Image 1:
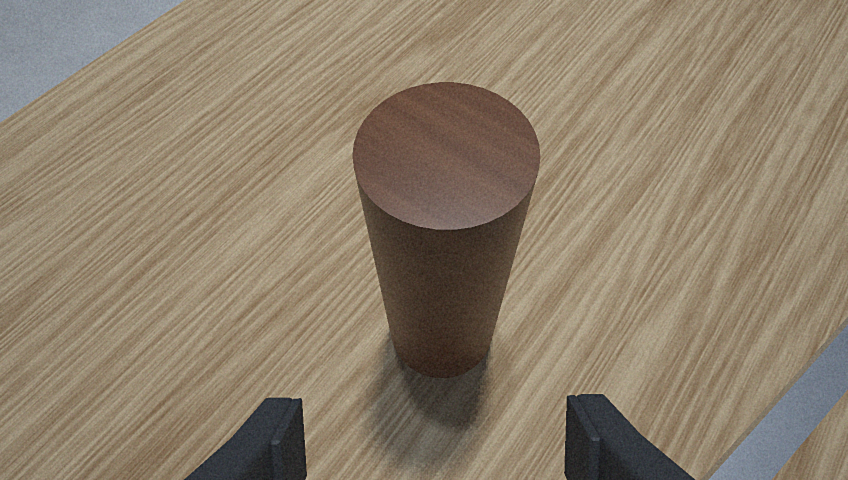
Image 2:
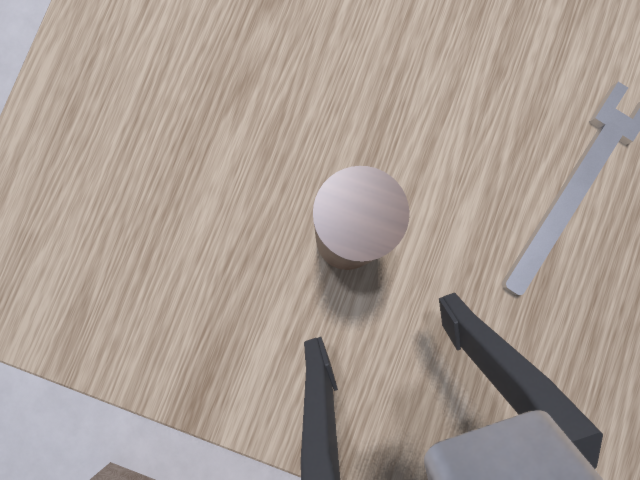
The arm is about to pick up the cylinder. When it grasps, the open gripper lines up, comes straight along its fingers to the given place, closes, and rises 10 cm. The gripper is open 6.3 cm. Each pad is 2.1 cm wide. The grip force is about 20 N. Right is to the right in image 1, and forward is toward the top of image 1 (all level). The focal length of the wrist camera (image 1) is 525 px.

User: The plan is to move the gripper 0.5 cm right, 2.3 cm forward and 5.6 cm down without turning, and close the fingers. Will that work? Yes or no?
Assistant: No
